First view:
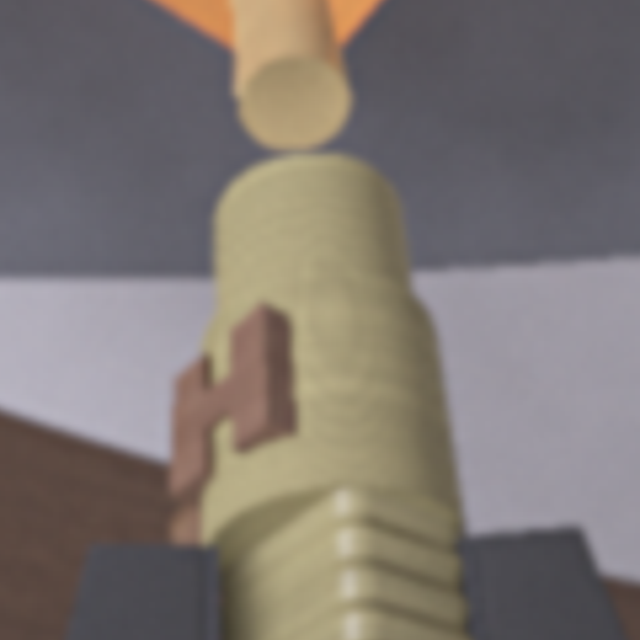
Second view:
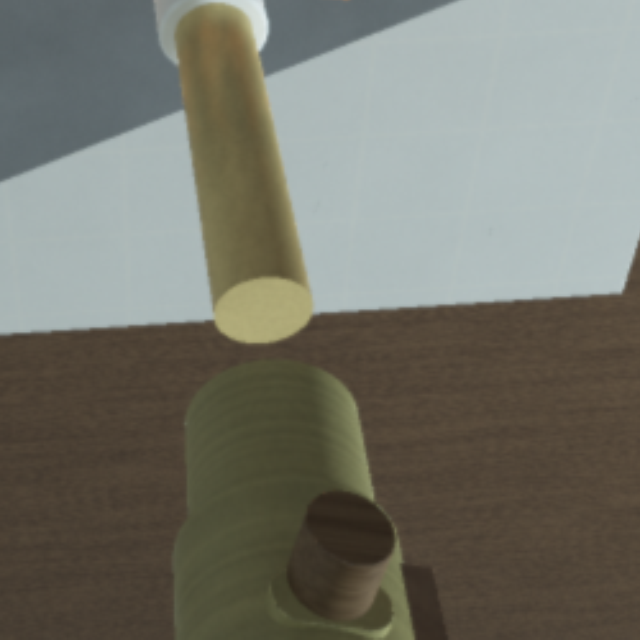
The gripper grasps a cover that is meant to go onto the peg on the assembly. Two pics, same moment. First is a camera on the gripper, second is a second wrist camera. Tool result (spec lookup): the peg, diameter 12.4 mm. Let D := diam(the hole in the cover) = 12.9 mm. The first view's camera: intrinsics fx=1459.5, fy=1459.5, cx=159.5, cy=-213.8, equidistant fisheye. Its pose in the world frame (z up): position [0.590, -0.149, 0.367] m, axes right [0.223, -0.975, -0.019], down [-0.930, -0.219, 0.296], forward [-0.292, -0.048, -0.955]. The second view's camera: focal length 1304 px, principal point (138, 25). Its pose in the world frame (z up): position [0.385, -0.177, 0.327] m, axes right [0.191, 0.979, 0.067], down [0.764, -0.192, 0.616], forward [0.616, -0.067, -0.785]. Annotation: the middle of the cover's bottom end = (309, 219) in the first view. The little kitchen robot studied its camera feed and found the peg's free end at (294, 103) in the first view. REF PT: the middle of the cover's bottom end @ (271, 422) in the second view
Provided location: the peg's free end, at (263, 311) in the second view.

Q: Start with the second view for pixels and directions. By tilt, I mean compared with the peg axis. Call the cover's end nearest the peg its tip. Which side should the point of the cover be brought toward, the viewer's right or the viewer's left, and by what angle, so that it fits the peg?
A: The viewer's left, 3°
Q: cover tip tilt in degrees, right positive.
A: 3
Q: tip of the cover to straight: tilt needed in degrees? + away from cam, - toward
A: -10°
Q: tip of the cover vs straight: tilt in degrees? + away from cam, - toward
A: +10°
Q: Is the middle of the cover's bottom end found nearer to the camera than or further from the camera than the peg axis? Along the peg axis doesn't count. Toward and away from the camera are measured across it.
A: Nearer
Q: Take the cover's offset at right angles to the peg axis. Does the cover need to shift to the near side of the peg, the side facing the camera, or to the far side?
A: far
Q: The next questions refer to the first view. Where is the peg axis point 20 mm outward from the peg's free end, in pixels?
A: (306, 201)
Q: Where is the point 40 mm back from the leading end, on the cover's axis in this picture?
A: (334, 547)
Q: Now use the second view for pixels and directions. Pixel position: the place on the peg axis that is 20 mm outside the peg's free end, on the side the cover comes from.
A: (289, 453)
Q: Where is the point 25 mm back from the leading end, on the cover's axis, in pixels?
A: (293, 621)
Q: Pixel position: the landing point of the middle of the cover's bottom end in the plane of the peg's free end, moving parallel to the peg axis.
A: (249, 295)
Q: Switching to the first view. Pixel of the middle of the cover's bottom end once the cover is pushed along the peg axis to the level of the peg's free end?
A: (297, 131)
